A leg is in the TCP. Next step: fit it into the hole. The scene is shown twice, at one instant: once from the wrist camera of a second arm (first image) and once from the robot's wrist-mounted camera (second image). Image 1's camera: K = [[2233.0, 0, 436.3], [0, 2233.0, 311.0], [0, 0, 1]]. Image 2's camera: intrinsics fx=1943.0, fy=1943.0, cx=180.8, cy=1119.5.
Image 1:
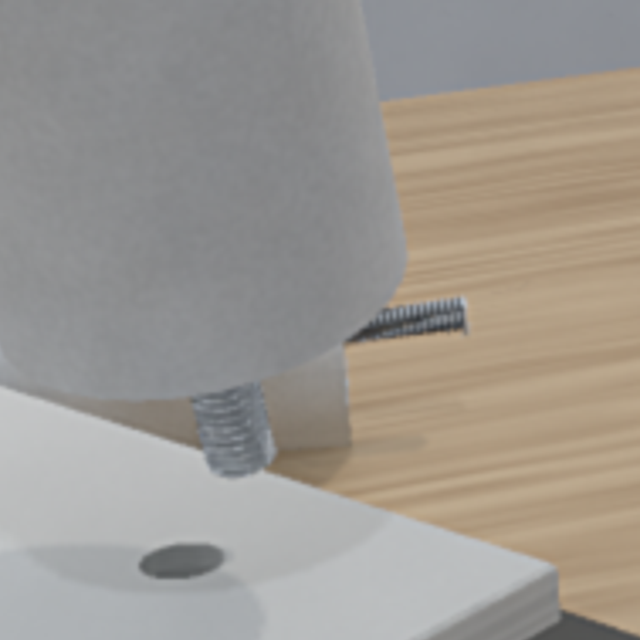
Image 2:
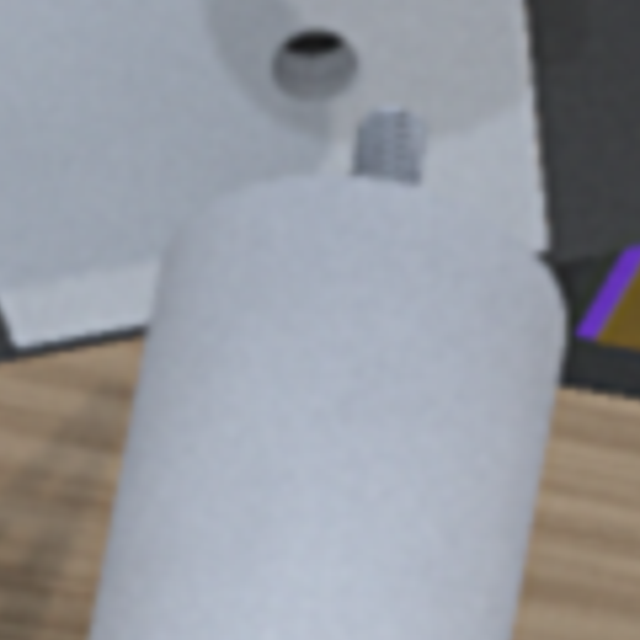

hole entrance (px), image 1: [182, 560]
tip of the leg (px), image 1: [241, 459]
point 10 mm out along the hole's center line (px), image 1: [169, 448]
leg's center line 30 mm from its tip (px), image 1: [167, 138]
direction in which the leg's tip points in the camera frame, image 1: [0.14, 0.85, 0.52]
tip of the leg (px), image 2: [394, 130]
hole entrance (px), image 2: [314, 66]
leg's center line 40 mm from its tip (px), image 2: [311, 573]
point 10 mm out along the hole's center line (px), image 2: [317, 159]
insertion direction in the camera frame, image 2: [0.00, -0.94, 0.34]
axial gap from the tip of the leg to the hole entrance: 7 mm
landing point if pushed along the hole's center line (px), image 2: [390, 63]
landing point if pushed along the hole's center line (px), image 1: [249, 538]
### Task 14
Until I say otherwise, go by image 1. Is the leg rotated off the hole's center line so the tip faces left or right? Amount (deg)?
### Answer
right, 6°
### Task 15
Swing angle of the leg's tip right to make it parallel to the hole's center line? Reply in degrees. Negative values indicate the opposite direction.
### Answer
-6
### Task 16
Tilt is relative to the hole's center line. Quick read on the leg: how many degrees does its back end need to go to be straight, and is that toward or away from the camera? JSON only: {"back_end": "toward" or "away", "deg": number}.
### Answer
{"back_end": "away", "deg": 12}
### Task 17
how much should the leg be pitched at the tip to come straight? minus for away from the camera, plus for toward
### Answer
+12°
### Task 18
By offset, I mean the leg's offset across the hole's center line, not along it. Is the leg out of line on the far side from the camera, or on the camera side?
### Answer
On the far side from the camera, 3 mm.
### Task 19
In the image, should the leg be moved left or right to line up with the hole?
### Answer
Left
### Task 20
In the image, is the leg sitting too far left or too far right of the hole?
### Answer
Right
